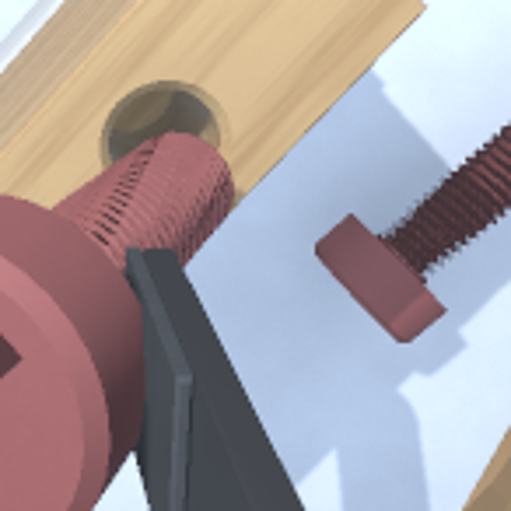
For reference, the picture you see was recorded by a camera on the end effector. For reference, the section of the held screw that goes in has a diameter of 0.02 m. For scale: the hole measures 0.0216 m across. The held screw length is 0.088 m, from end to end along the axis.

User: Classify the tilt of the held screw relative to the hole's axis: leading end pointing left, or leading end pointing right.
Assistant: right

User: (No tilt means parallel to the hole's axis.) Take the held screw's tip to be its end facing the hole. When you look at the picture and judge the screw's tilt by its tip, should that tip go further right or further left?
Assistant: The tip should go further left.

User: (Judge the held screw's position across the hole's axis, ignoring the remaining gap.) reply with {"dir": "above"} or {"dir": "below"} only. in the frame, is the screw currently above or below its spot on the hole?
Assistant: {"dir": "below"}

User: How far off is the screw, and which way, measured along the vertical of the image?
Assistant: 3.0 mm toward the bottom

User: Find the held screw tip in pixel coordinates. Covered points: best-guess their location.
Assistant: (180, 183)

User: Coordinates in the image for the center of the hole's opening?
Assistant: (166, 145)

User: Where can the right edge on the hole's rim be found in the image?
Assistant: (222, 145)

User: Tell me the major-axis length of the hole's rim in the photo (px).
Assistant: 114

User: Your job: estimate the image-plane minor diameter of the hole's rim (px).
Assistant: 107

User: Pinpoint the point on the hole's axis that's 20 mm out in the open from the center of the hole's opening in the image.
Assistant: (187, 177)

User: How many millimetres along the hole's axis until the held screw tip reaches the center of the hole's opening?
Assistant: 14.2 mm

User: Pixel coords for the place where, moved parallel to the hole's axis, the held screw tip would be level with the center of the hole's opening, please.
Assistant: (166, 160)
